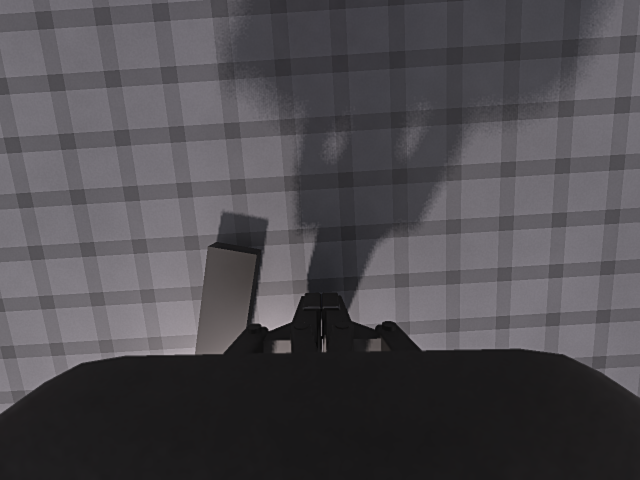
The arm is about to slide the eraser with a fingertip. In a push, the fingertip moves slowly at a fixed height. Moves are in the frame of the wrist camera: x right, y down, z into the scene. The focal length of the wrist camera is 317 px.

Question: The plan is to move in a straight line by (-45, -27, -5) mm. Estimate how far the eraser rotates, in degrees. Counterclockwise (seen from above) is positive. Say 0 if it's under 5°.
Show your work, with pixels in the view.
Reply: The push goes from (321, 318) to (216, 257).
In the view, it goes mostly left.
The center of mass is at (228, 303).
The push's line passes above the center of mass.
Pushing left, above the center of mass, turns it counterclockwise.
Answer: 43
